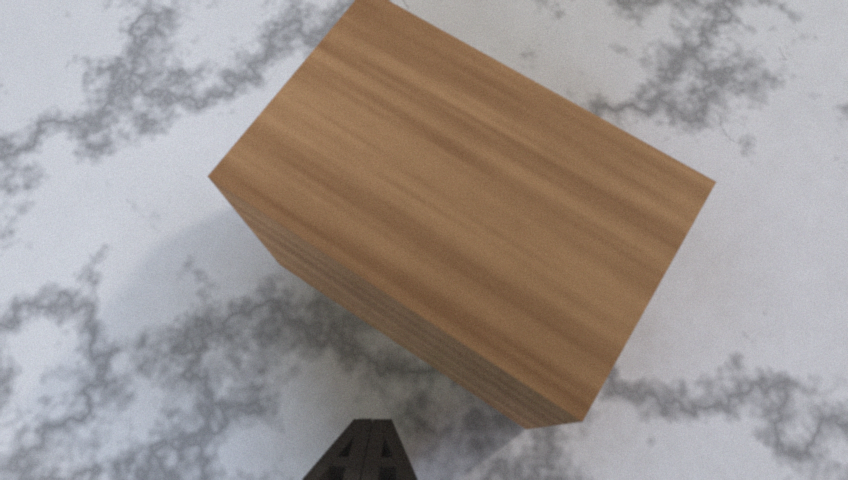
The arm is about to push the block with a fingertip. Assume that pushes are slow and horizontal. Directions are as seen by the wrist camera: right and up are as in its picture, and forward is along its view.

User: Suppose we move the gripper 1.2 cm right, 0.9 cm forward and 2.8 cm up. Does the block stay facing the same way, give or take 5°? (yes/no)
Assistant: yes

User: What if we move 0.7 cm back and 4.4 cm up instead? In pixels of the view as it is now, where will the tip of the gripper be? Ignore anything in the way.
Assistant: (370, 224)
